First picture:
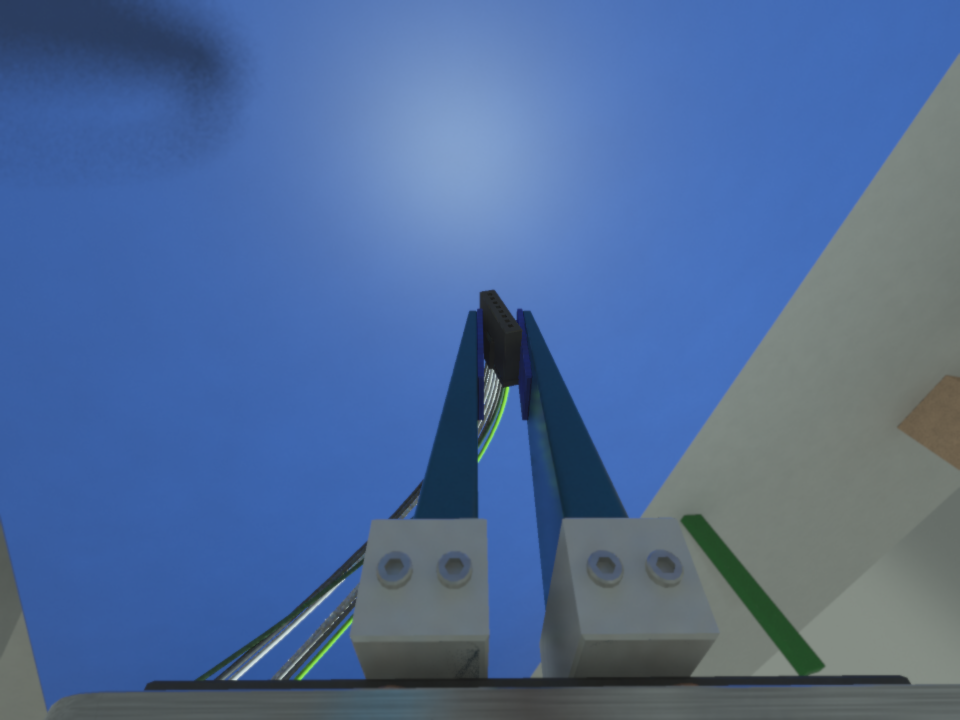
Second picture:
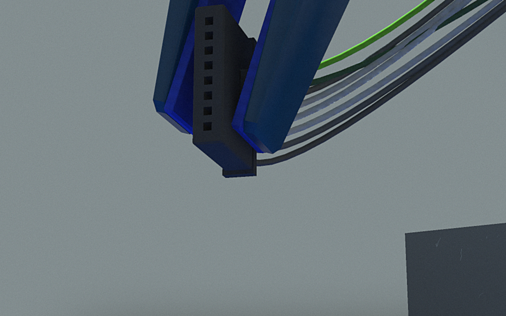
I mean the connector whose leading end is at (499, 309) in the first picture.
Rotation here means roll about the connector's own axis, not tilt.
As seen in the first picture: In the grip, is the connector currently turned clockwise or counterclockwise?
counterclockwise

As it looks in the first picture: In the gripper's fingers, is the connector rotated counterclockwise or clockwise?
counterclockwise

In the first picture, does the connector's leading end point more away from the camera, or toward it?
toward
